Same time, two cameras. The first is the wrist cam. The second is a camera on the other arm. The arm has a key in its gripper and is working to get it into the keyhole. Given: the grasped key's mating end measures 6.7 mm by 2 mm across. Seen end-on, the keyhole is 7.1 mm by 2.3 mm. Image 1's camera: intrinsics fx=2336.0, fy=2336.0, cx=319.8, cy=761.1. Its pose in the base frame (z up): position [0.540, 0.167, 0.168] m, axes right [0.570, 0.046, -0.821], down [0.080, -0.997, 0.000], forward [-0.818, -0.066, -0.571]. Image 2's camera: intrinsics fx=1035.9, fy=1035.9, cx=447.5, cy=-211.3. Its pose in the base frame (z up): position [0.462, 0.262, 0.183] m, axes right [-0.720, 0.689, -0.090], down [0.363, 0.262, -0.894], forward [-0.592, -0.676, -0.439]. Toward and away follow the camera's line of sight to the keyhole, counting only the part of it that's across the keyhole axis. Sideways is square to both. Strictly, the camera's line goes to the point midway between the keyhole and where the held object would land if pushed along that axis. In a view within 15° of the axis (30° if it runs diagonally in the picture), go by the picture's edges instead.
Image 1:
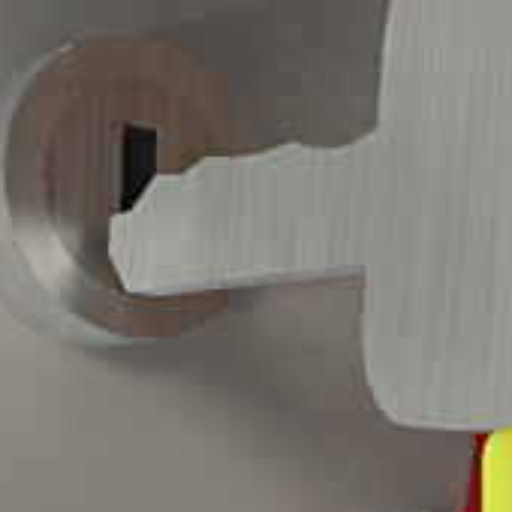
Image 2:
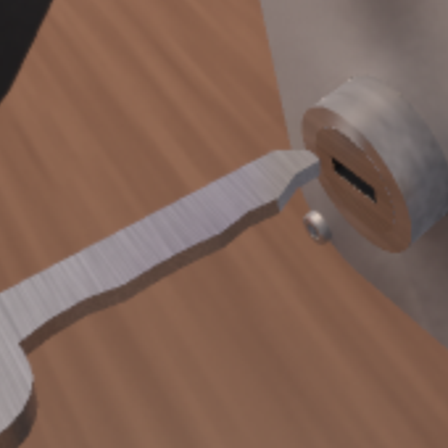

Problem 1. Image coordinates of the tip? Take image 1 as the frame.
(125, 236)
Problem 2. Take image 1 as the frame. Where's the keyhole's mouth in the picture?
(138, 187)
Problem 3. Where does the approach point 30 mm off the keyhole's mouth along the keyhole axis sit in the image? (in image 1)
(453, 94)
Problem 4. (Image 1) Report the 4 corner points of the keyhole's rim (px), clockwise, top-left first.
(122, 123), (157, 130), (153, 251), (119, 246)
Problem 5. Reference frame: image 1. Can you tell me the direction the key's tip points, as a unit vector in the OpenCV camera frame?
[-0.46, -0.13, 0.88]
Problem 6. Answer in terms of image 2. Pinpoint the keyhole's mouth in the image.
(354, 179)
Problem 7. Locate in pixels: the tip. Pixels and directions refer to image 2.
(314, 162)
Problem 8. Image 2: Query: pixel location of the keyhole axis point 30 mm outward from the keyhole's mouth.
(98, 383)
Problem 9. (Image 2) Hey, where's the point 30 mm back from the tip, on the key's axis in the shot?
(31, 316)
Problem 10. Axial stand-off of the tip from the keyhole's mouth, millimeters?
2 mm
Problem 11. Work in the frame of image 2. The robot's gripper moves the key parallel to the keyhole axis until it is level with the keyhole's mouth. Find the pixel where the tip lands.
(331, 150)
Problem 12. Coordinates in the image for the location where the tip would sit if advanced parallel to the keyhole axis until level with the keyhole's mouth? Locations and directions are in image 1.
(106, 241)
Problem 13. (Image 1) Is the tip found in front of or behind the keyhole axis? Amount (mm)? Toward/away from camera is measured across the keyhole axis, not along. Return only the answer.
in front, 3 mm
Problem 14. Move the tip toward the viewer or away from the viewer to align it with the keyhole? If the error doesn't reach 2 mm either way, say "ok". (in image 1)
away
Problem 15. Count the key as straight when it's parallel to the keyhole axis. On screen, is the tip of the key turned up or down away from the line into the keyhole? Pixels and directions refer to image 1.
up
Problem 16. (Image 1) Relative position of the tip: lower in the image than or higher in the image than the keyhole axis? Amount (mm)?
lower, 2 mm
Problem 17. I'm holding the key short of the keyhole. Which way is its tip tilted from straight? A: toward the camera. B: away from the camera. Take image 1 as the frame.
B
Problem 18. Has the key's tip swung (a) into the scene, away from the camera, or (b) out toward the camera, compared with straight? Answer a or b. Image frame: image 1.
a
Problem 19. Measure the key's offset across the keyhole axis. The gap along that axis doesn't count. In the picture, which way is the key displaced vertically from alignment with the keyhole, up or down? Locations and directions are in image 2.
Up
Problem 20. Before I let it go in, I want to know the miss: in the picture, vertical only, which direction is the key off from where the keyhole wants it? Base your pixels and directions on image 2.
Up
